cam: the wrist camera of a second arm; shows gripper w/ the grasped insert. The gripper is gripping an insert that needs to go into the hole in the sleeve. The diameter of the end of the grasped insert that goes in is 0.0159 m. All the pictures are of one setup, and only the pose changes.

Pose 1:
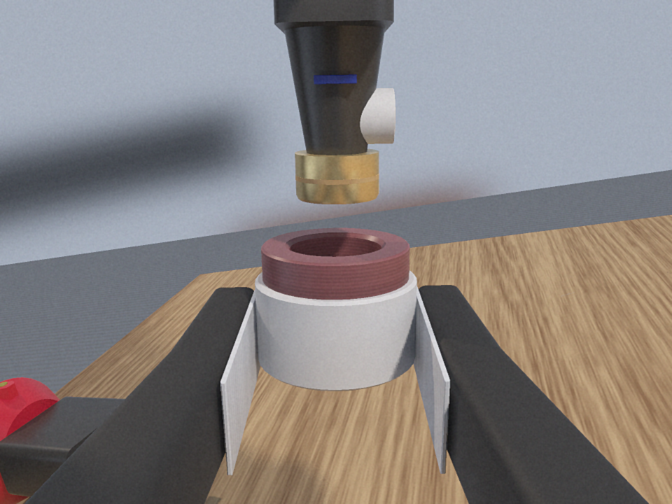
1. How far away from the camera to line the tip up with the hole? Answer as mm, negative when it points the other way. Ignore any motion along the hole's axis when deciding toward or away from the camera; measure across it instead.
0.5
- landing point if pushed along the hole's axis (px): (338, 244)

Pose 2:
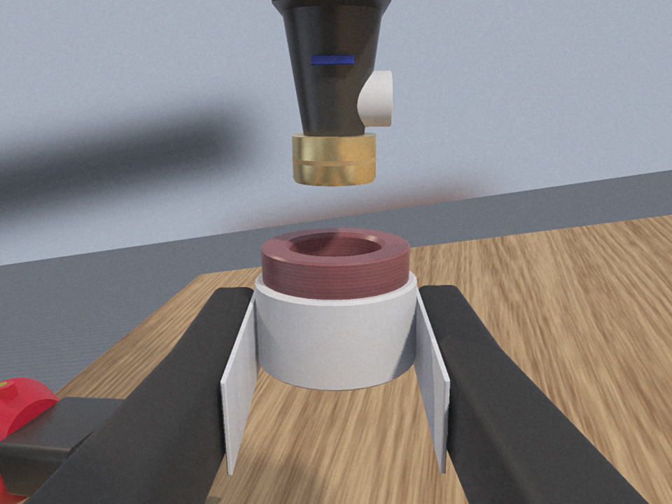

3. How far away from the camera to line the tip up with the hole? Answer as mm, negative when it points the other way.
0.0
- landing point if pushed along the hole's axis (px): (335, 243)

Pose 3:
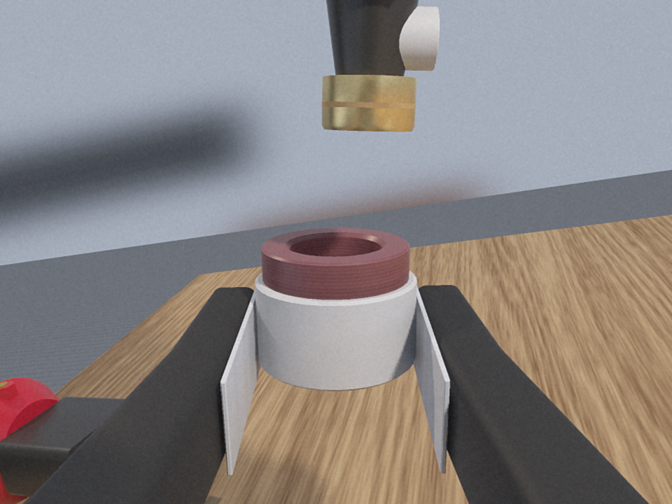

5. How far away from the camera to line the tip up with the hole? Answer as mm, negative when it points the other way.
10.2
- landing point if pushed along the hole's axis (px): (367, 257)

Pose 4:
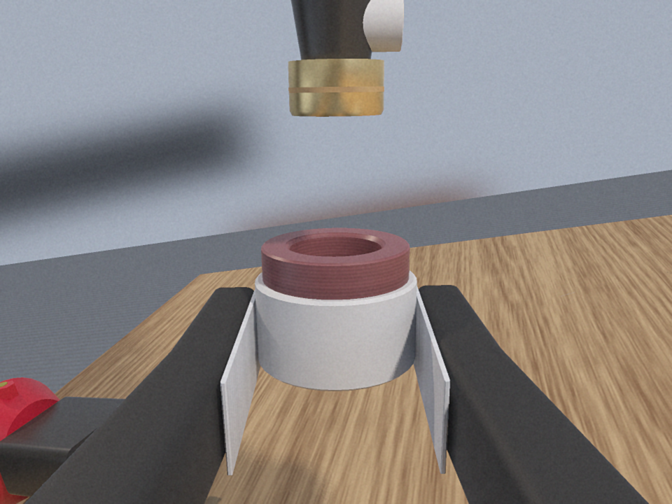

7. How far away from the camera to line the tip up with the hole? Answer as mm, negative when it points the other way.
11.5
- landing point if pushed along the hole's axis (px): (338, 259)
